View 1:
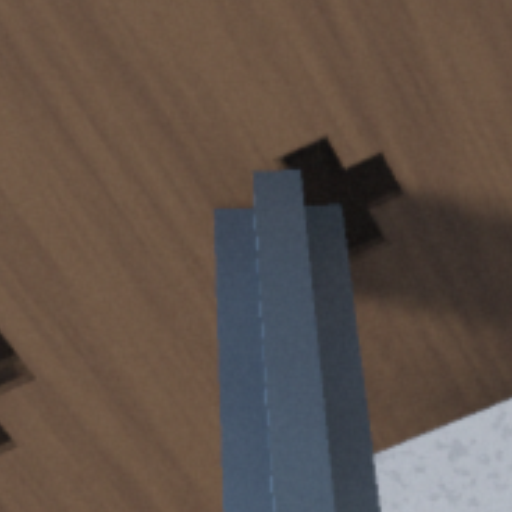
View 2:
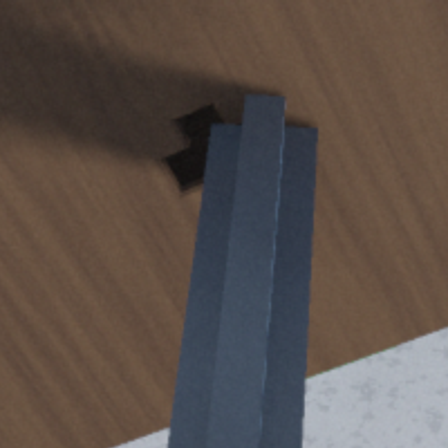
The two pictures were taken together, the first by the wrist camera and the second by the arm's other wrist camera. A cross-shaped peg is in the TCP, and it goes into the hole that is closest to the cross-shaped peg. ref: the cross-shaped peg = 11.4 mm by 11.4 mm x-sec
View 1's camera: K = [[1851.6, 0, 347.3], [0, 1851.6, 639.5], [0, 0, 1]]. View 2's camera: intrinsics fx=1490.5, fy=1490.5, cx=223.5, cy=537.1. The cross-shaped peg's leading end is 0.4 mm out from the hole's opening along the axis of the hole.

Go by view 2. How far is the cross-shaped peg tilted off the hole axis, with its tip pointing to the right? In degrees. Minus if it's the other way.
2.4

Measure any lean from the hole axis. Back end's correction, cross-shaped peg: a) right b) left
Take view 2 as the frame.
a

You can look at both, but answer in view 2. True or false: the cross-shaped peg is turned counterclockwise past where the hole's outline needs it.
False

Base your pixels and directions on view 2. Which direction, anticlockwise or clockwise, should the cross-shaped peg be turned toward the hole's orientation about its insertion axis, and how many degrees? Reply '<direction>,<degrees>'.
anticlockwise,26.5

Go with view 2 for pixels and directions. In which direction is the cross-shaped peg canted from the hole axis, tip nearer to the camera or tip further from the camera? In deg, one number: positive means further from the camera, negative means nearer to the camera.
-1.2

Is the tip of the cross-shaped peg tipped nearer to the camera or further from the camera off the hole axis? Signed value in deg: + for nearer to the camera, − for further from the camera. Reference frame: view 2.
1.2

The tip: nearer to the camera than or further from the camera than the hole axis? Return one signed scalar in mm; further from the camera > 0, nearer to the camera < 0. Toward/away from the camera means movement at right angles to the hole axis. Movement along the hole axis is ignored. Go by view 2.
-2.3

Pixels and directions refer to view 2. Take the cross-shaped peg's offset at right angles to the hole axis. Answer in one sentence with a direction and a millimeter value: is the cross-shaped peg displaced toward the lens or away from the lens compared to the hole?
It is displaced 2.3 mm toward the lens.
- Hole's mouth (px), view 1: (333, 203)
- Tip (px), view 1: (278, 227)
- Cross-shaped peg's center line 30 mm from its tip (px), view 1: (294, 428)
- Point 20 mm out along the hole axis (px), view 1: (338, 333)
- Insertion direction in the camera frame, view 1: [-0.03, -0.70, 0.71]
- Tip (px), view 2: (264, 143)
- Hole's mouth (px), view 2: (218, 157)
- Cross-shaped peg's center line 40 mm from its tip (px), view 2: (241, 388)
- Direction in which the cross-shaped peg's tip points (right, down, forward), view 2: [0.07, -0.73, 0.68]
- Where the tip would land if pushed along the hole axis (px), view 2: (264, 140)
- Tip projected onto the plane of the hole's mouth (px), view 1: (278, 225)

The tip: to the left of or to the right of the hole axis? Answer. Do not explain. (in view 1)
Left

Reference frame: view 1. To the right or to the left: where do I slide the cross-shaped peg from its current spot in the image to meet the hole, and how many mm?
To the right, 5.0 mm
